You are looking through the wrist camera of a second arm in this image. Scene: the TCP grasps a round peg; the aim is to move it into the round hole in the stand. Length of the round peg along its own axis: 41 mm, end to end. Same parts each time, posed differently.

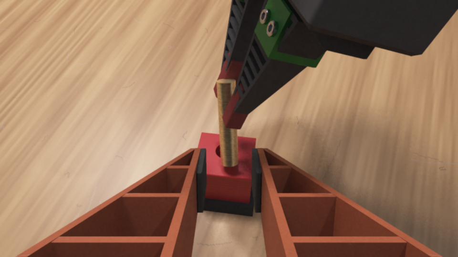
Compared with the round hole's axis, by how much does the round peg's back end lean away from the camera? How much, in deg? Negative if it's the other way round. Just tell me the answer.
23
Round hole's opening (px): (225, 151)

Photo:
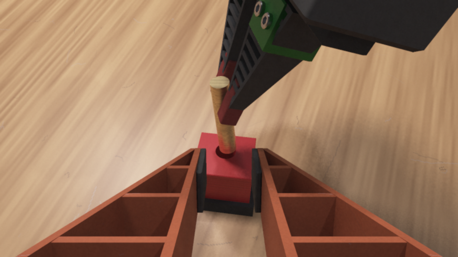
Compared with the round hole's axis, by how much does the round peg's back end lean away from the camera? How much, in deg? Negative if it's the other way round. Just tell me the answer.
1
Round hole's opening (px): (225, 151)

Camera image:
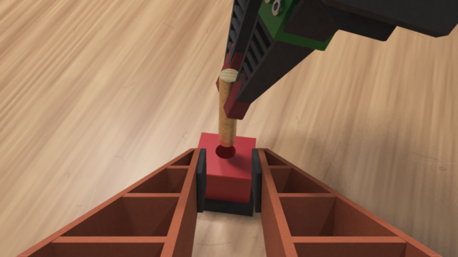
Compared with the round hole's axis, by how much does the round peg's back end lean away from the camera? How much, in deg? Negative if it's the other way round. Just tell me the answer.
-2
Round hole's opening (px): (225, 151)

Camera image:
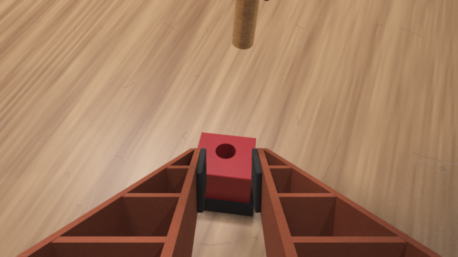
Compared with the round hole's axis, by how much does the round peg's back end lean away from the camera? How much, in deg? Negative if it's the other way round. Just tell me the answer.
-6
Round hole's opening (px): (225, 151)

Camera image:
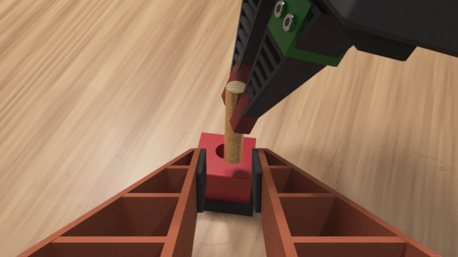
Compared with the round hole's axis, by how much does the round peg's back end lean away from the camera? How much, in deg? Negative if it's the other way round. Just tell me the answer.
3
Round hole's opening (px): (225, 151)

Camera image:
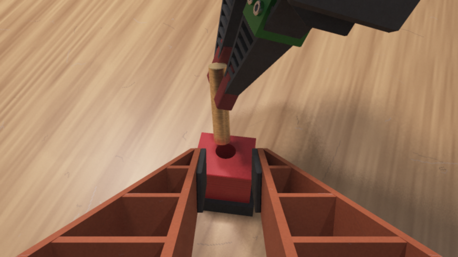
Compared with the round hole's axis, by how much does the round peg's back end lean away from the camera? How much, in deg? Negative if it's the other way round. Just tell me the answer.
14
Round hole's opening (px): (225, 151)

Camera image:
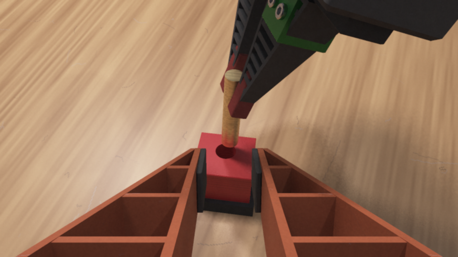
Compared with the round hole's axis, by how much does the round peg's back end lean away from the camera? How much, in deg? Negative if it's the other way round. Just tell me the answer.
0
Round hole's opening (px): (225, 151)
